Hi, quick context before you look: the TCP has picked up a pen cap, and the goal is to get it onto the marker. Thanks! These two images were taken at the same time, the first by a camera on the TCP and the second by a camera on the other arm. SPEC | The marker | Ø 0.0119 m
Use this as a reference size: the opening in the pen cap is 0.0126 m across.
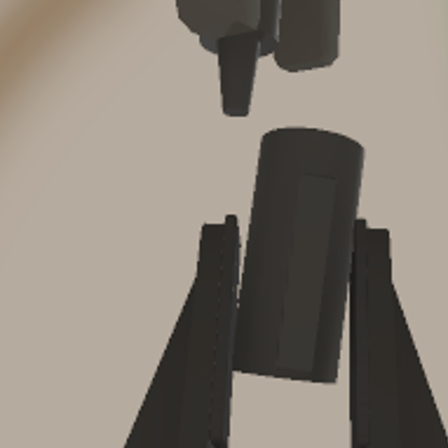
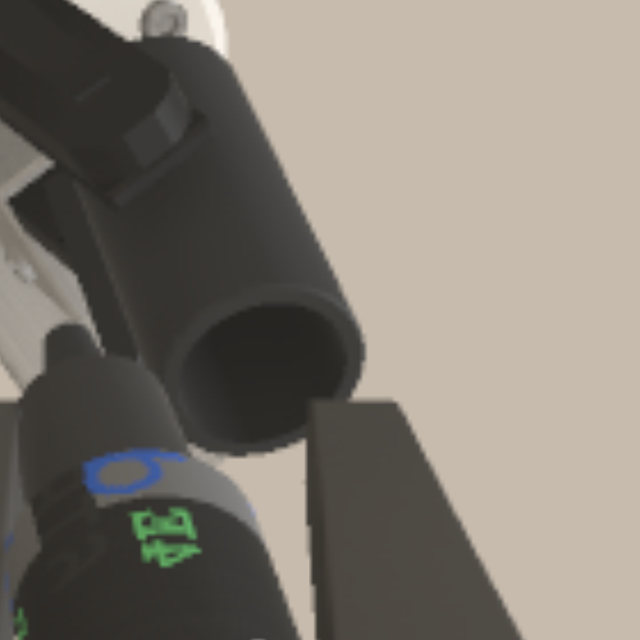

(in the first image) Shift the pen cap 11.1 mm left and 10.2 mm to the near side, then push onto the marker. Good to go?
Not yet. Swing the pen cap's tail end 6 deg right, pivoting on its leading end. Then make that move, and push it straight on.
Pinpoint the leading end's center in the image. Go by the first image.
(313, 144)
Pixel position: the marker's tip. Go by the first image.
(235, 112)
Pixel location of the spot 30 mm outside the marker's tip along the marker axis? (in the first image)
(227, 334)
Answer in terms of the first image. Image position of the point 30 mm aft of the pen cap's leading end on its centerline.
(286, 343)
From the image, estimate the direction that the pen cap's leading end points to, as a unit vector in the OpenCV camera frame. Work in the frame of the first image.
[0.13, -0.98, 0.12]
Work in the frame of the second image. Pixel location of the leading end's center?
(262, 374)
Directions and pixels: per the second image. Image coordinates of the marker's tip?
(68, 344)
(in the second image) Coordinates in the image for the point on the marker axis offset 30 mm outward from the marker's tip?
(9, 146)
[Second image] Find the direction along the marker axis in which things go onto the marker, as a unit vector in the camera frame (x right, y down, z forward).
[0.18, 0.60, -0.78]
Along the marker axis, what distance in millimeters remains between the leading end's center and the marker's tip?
0.9 mm
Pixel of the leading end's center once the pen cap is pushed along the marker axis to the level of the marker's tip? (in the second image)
(265, 381)
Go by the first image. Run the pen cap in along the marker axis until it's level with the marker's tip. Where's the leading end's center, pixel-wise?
(313, 138)
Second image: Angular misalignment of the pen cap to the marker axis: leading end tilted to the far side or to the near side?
Far side
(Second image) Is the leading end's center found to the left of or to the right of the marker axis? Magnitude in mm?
Right, 12.3 mm
